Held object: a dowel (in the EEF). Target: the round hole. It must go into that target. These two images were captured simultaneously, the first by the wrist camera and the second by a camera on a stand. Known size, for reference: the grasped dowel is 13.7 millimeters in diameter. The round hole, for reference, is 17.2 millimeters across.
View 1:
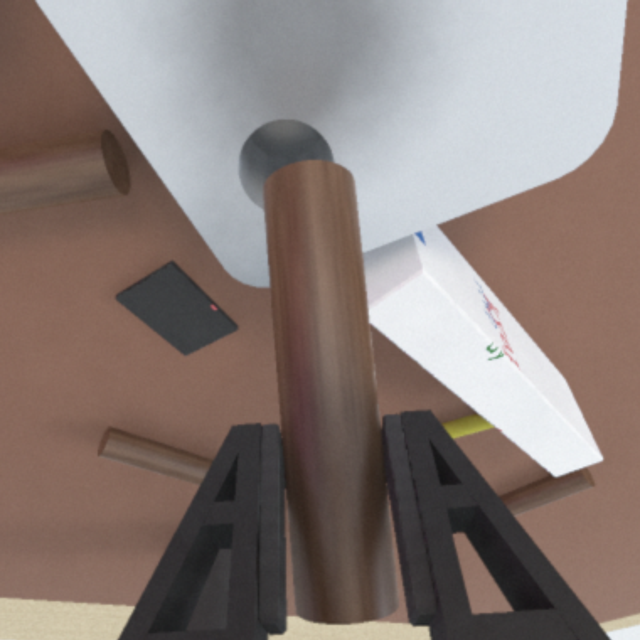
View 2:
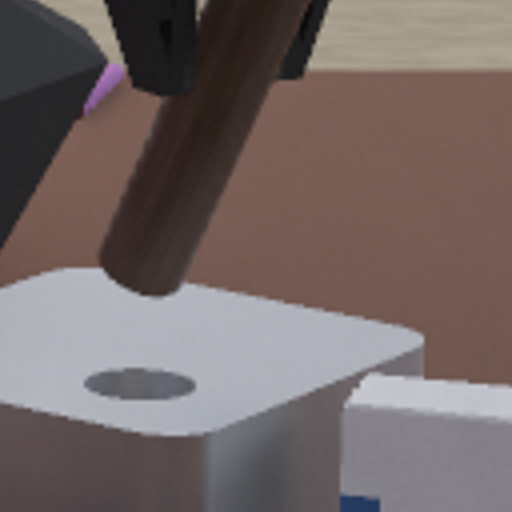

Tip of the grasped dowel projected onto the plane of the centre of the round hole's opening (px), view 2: (138, 372)
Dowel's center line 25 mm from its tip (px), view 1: (324, 355)
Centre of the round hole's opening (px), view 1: (286, 171)
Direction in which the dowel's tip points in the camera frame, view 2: [-0.37, 0.65, 0.66]
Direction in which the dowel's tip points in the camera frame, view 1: [-0.08, -0.99, 0.12]
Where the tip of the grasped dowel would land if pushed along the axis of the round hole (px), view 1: (304, 137)
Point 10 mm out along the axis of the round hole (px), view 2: (141, 320)
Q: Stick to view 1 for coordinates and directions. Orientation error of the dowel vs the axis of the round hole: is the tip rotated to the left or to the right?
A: Left
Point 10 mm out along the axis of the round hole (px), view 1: (287, 202)
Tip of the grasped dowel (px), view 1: (308, 190)
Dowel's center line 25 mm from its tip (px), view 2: (195, 141)
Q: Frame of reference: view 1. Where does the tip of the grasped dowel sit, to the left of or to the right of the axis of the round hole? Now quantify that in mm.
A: 3.4 mm right
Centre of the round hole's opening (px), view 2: (140, 384)
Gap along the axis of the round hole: 16.6 mm
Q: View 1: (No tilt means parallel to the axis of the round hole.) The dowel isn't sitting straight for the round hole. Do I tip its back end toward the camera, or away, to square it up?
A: Toward
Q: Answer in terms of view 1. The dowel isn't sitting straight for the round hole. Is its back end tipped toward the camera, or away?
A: Away
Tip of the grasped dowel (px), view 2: (140, 266)
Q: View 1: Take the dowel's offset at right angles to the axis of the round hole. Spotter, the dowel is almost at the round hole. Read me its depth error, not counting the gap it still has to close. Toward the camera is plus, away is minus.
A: +5.5 mm
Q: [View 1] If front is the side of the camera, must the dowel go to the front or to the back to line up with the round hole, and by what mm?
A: To the back, 5.5 mm.
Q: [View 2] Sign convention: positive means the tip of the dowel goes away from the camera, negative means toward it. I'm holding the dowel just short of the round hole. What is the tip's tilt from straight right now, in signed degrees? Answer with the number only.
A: 24
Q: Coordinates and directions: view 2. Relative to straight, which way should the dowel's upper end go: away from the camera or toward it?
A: Its upper end should go away from the camera.
